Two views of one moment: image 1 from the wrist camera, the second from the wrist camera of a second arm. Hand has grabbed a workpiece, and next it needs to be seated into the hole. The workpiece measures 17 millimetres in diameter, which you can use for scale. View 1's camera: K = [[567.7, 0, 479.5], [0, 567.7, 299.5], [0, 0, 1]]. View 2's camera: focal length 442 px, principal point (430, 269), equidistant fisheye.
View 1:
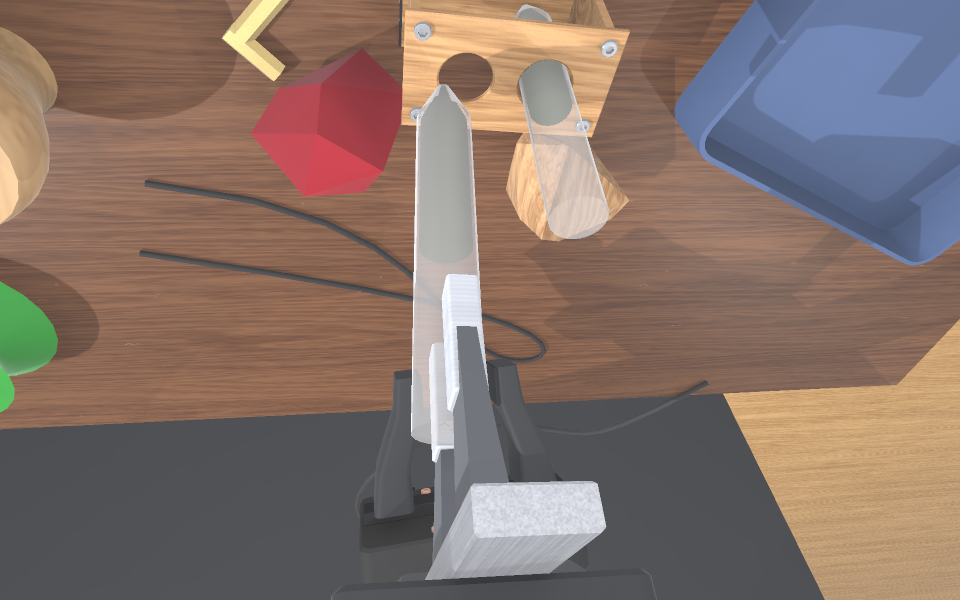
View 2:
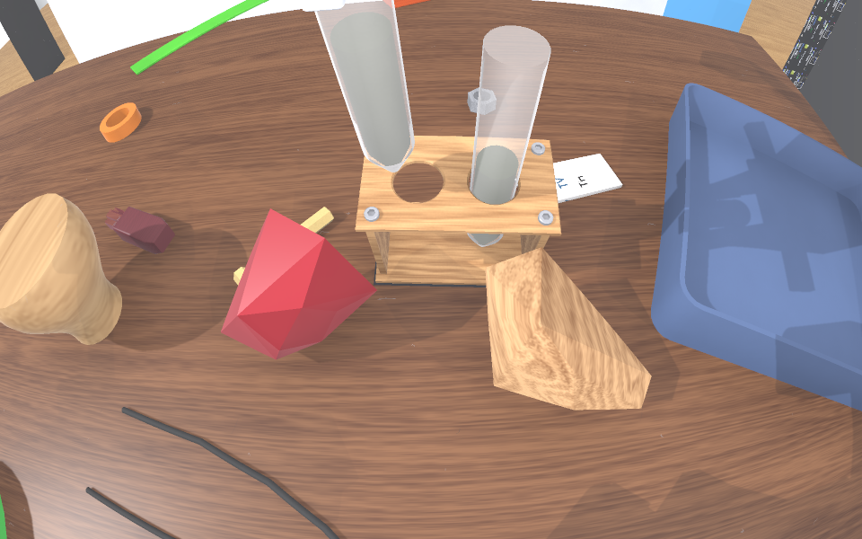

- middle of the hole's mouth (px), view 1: (466, 79)
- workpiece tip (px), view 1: (443, 89)
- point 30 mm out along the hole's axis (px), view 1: (472, 136)
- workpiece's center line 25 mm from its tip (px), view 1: (444, 144)
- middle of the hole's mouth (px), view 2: (418, 180)
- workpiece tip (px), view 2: (394, 167)
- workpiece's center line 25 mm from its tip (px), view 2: (383, 125)
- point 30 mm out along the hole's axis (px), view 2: (413, 126)
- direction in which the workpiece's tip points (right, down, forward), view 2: [0.05, 0.29, 0.96]
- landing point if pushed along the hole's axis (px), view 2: (396, 178)
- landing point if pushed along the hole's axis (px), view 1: (442, 76)

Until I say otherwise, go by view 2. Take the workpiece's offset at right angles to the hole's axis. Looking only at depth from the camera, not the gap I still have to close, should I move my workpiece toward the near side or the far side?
Toward the near side.

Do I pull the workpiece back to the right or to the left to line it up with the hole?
right

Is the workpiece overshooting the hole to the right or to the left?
left

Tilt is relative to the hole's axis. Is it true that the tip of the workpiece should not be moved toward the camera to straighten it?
No

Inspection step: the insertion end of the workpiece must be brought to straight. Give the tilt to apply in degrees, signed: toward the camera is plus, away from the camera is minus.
5°
